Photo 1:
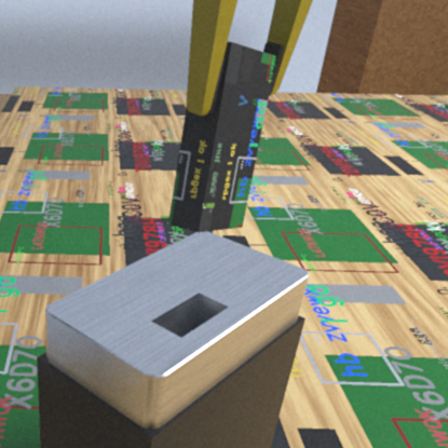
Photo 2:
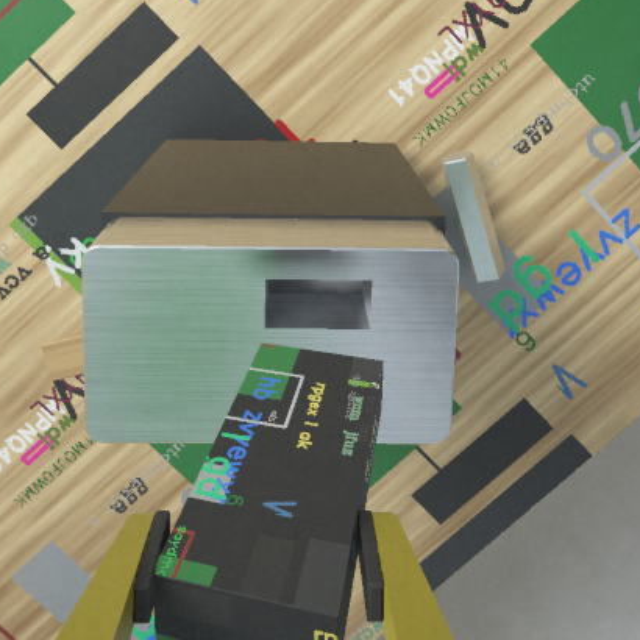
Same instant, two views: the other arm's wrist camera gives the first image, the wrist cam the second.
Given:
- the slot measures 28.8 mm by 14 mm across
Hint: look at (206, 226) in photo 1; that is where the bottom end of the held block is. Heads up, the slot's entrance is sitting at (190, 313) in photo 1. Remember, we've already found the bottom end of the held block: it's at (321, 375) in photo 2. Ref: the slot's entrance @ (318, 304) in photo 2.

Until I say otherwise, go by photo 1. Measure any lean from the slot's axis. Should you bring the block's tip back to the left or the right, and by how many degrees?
The right, 2°
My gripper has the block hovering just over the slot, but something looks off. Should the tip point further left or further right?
Further right.
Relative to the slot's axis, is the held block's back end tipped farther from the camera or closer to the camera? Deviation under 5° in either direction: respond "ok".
Farther
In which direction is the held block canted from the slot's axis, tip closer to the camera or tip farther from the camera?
Closer
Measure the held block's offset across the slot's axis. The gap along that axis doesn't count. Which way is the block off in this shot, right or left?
It's off to the right.
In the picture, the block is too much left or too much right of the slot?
Too much right
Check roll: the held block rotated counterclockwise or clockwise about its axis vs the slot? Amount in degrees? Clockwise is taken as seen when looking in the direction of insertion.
0°
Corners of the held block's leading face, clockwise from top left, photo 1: (167, 224), (213, 220), (242, 227), (198, 232)
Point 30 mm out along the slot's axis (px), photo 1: (200, 240)
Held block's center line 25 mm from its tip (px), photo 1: (220, 149)
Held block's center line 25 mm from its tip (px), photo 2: (293, 464)
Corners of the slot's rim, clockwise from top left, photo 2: (265, 279), (372, 280), (370, 329), (264, 328)
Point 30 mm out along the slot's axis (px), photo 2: (323, 365)
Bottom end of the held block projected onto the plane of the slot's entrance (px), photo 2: (315, 301)
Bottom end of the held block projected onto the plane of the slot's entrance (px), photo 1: (193, 314)
